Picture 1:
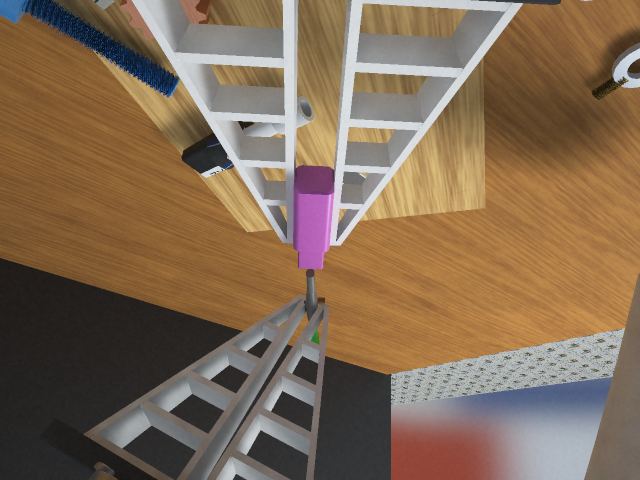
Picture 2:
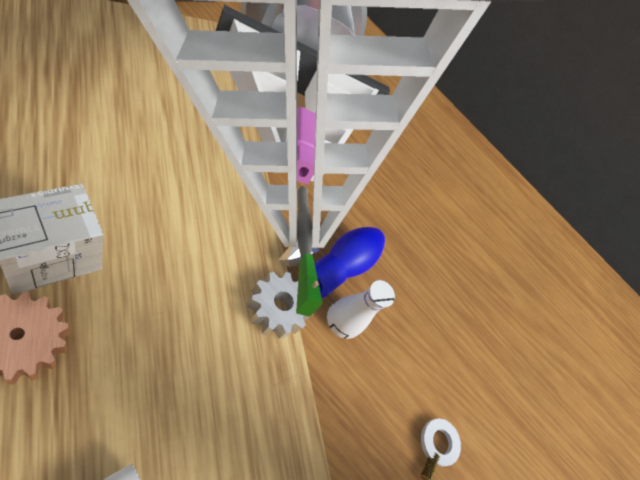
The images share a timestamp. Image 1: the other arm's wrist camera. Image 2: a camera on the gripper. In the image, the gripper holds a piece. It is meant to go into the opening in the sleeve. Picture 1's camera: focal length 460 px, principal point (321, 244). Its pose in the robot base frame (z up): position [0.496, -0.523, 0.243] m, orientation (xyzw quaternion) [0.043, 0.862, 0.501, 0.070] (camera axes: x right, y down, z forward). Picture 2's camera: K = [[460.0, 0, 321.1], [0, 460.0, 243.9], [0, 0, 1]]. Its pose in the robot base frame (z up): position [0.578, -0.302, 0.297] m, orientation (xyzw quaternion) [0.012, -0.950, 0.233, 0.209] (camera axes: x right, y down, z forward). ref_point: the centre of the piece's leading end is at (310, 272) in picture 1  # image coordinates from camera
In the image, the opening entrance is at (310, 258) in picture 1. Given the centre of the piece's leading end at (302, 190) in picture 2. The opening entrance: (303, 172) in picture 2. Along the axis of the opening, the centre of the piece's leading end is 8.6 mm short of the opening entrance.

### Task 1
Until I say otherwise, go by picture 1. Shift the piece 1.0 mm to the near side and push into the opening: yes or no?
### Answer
No. Tilt the piece's rear end 4° left, pivoting on its leading end. Roll it 3° counterclockwise, as seen from its rear end. Then make that move, and slide it straight in.
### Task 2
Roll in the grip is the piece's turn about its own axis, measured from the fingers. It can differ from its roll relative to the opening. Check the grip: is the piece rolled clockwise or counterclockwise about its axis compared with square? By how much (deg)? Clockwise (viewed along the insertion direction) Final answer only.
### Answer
clockwise, 28°
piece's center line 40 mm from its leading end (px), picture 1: (313, 337)
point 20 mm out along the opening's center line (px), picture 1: (309, 296)
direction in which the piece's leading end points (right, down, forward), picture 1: [-0.01, -0.68, -0.73]
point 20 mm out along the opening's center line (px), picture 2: (302, 210)
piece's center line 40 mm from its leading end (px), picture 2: (307, 284)
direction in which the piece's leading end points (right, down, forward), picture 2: [-0.07, -0.75, 0.66]
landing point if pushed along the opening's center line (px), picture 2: (302, 174)
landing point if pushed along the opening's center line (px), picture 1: (311, 255)
